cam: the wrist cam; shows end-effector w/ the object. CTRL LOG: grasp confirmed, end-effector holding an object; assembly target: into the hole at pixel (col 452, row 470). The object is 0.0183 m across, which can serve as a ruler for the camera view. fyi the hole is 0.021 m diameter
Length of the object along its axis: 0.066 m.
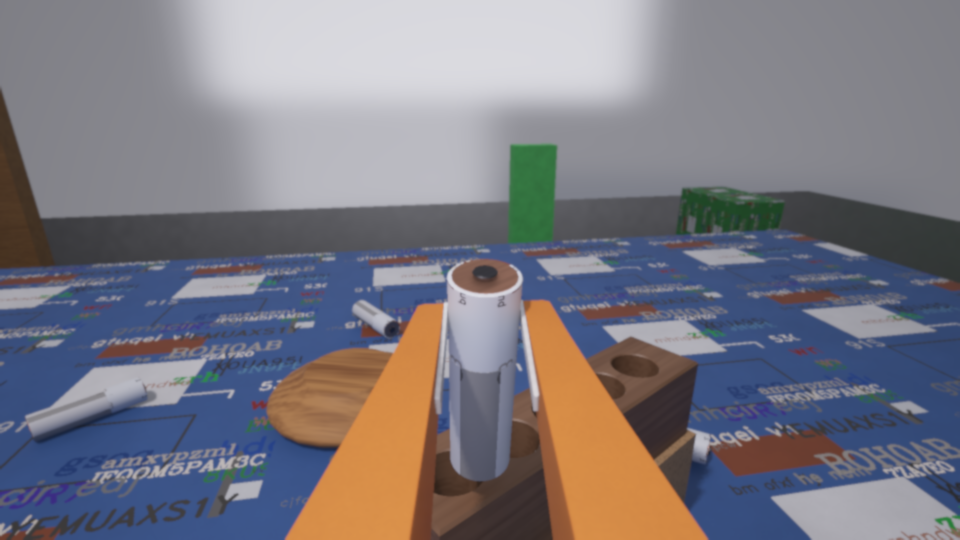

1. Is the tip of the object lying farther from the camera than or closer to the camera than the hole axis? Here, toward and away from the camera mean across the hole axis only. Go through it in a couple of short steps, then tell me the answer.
Leading end at (479, 456), hole at (452, 470)
Gap along the axis ≈ 9.1 mm
Pushed straight in, it lands at (479, 480)
Its miss has a component of 10.0 px closer to the camera
Scale that way ≈ 2.23 px/mm
Offset = 10.0 / 2.23 = 4.5 mm
Answer: Closer
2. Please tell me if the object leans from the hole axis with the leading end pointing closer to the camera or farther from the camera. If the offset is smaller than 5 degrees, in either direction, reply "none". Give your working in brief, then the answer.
If it were straight, the object would be seen about 50° from end-on
It's seen about 40° from end-on
Its rear end leans 50 - 40 = 10° closer to the camera, so its leading end points farther from the camera
Answer: Farther
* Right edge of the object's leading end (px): (509, 456)
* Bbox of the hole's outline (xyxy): [420, 449, 484, 494]
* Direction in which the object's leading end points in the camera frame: [-0.02, 0.86, 0.50]
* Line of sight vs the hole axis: 49 degrees
